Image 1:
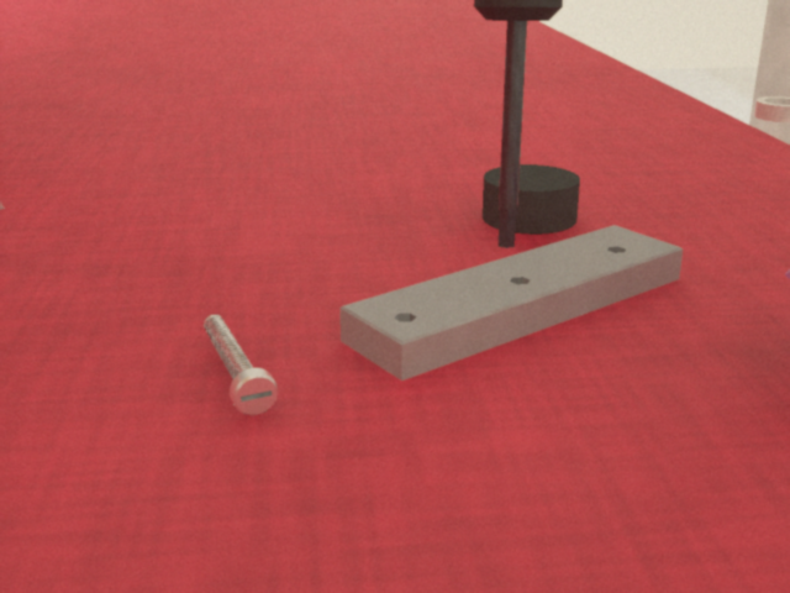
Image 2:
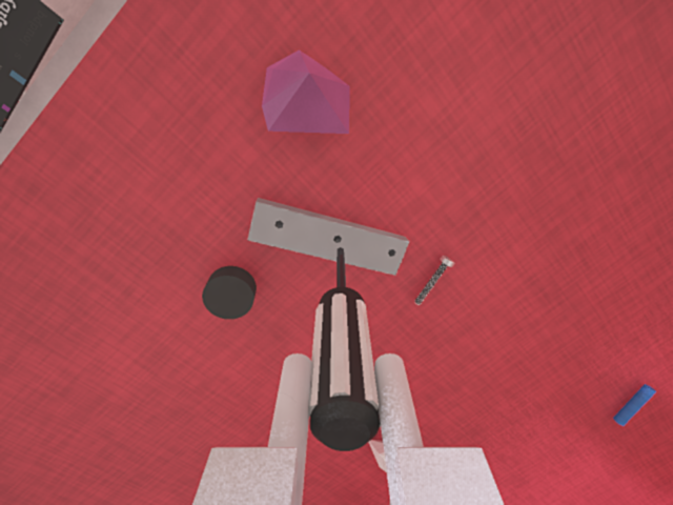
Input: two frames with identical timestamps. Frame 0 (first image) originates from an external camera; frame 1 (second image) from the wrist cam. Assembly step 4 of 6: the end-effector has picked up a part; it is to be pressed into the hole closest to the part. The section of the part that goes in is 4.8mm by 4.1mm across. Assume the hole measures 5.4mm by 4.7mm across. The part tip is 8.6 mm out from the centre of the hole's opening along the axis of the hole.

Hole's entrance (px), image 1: (520, 280)
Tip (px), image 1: (506, 246)
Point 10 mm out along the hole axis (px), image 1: (522, 243)
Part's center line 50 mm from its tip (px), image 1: (516, 36)
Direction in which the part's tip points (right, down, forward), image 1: [-0.01, 0.95, 0.30]
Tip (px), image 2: (340, 250)
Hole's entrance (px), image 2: (337, 239)
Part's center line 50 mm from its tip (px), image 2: (341, 298)
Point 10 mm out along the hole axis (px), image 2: (339, 245)
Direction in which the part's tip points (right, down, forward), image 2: [0.00, -0.44, 0.90]
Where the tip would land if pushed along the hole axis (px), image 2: (338, 245)
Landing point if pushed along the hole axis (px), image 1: (504, 278)

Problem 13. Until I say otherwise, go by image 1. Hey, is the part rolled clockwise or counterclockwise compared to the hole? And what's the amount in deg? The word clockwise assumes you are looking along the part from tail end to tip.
Hard to tell from this view: somewhere between 11.0° counterclockwise and 41.0° counterclockwise. I'd look again from closer, or from another side.

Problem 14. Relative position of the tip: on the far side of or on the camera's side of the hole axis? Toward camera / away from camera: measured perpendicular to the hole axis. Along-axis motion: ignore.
Far side

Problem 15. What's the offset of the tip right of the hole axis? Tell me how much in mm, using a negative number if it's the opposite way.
-3.8

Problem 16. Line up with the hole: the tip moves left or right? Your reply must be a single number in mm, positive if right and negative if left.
3.8

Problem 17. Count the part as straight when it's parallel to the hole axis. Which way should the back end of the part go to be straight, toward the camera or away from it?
Toward the camera, by 6.5°.

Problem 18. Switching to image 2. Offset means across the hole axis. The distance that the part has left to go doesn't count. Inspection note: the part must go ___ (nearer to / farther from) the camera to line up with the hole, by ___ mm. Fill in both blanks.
Nearer to, 4.0 mm
